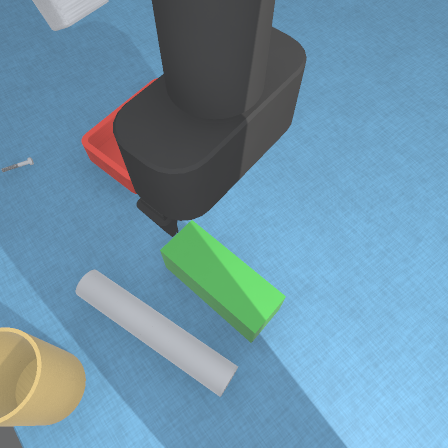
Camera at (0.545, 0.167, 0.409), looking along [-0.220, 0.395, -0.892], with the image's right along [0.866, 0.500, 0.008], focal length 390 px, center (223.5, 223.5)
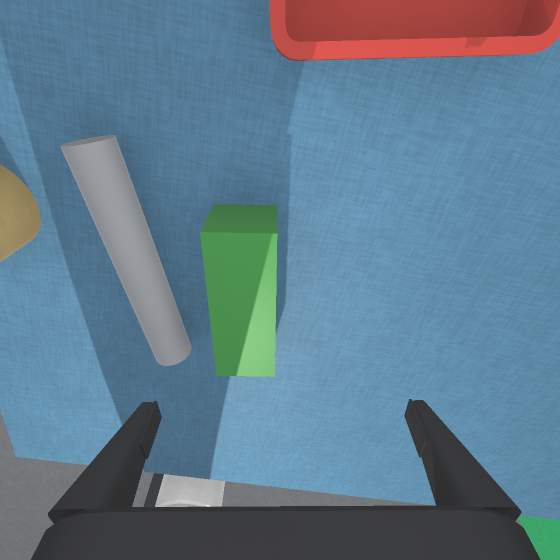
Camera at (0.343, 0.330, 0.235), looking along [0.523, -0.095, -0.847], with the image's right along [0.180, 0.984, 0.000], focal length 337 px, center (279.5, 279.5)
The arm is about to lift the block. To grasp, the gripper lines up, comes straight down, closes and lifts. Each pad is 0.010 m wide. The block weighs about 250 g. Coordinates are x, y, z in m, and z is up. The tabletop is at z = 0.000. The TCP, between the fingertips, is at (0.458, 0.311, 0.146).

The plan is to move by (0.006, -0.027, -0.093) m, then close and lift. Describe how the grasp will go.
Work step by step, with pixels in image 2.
Open fingertips: (166, 298) and (318, 297)
Their height above the table: 0.053 m
Way in: clear.
Between the pads: nothing. They close 0.004 m short of it.
Answer: The fingers miss it, and close on air.

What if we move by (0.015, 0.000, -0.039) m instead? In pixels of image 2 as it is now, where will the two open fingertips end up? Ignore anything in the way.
(192, 363) and (382, 362)

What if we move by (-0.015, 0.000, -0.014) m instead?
(156, 357) and (396, 355)
